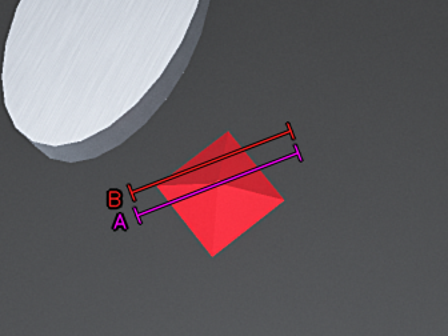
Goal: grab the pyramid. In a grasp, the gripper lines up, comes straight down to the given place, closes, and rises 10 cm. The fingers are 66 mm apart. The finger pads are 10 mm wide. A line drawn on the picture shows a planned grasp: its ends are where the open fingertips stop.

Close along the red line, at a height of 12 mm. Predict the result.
It slips out as the fingers close.
